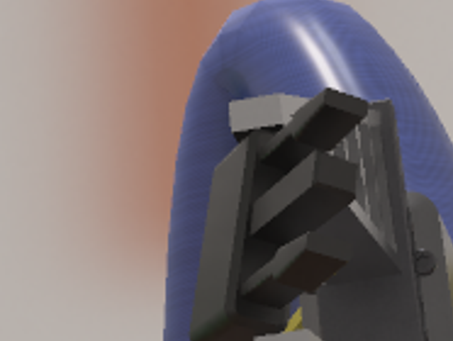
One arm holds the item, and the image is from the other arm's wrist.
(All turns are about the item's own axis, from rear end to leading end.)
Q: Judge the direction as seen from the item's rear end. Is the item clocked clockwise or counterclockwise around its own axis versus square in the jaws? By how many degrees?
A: 14° counterclockwise
